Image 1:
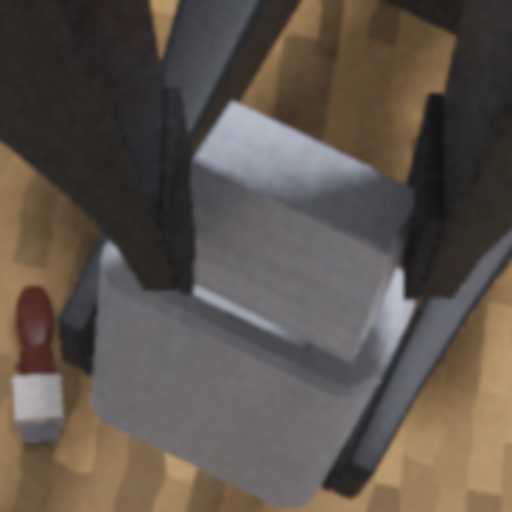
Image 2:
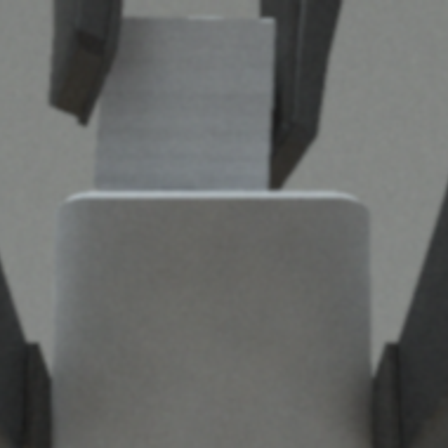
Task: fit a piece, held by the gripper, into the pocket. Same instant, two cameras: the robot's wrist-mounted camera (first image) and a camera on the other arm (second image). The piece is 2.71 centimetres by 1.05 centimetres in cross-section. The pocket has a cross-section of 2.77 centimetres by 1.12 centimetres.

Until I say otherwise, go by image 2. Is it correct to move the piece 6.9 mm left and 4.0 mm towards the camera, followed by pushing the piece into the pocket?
No. That move goes the wrong way. Swing the piece's tail end 3 degrees left and 2 degrees towards the camera, pivoting on its leading end. Roll it 3 degrees counterclockwise, as seen from its tail end. Move the piece 6.9 mm right and 4.0 mm towards the camera. Then push it straight in.

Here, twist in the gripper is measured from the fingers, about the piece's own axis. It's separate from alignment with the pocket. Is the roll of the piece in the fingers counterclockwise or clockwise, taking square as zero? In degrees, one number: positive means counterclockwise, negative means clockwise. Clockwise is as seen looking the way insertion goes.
-25

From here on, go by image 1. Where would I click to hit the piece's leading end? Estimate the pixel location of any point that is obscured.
(282,295)

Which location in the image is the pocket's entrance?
(243,280)

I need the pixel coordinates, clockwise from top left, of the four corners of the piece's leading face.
(219,231), (377,309), (349,360), (188,280)

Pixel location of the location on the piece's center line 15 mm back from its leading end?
(295,238)

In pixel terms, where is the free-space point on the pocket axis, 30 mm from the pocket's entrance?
(277,159)

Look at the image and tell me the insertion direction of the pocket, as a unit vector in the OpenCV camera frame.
[-0.16, 0.39, 0.90]

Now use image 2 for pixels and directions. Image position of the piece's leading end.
(181,207)

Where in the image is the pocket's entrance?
(225,239)

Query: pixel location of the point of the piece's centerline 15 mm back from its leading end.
(187,120)

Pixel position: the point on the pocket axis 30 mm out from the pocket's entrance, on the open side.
(225,57)

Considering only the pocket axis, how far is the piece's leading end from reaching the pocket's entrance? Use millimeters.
7.2 mm

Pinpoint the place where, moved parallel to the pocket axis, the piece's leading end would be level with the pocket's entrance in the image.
(181,250)

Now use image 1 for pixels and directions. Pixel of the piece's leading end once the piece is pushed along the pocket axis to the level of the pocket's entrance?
(274,319)

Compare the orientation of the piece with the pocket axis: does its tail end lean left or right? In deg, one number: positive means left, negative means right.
3

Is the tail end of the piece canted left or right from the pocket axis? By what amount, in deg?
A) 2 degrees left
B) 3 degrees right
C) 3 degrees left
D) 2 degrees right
C
